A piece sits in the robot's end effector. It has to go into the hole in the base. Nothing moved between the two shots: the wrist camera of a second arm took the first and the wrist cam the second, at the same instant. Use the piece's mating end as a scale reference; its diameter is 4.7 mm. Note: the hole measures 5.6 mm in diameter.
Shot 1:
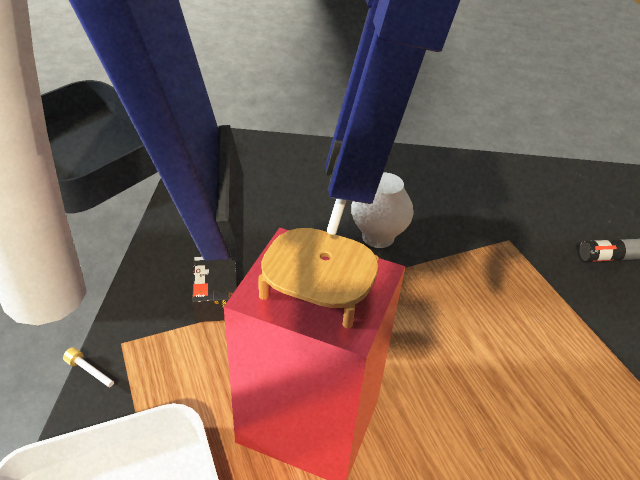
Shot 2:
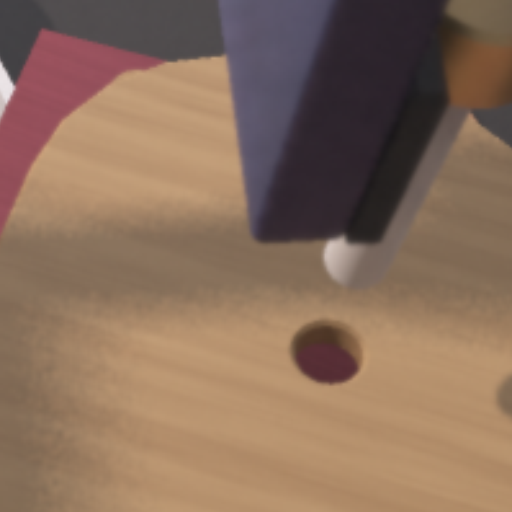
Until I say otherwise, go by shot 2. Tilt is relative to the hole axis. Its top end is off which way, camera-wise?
Toward the camera.

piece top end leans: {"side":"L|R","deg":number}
{"side":"R","deg":6}

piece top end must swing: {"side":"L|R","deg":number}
{"side":"L","deg":6}

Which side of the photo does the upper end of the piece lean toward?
The right.

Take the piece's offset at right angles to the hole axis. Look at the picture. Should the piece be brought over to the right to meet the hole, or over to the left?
left

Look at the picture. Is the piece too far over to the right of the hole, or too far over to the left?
right

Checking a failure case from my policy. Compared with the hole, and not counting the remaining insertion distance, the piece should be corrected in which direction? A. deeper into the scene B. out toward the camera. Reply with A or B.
A

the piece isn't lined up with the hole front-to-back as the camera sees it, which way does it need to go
back, away from the camera

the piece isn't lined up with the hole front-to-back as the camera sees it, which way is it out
forward, toward the camera
